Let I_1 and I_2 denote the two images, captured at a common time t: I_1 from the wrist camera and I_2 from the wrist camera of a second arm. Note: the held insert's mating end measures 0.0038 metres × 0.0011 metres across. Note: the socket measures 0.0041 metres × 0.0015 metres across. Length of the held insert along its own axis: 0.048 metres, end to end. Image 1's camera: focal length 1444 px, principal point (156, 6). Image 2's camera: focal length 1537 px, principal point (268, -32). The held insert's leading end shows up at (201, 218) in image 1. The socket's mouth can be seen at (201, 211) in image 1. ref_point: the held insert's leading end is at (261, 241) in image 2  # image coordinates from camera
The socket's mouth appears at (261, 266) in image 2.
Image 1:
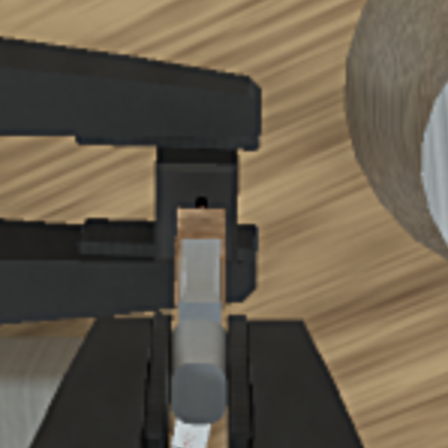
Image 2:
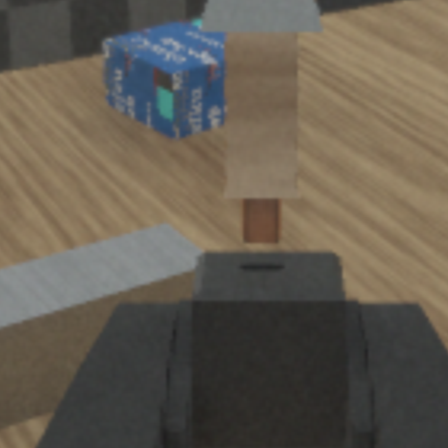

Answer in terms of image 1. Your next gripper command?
It's lined up and straight, so guide it straight in.

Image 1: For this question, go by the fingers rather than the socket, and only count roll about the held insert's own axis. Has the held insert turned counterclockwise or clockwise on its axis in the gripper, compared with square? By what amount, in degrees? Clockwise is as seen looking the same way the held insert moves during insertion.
0.0°

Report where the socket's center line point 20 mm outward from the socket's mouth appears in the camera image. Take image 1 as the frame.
(200, 271)

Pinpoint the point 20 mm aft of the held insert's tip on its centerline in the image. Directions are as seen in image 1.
(200, 280)

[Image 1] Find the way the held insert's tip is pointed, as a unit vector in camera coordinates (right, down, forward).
[0.04, -0.23, 0.97]

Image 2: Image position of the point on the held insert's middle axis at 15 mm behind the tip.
(261, 90)

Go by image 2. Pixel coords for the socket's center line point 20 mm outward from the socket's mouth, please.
(261, 65)

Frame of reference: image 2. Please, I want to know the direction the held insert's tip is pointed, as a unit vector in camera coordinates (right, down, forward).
[0.00, 0.98, 0.18]

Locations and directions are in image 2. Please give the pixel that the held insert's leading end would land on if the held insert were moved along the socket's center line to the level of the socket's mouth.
(261, 266)

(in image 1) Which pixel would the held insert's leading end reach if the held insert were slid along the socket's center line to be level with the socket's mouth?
(201, 211)
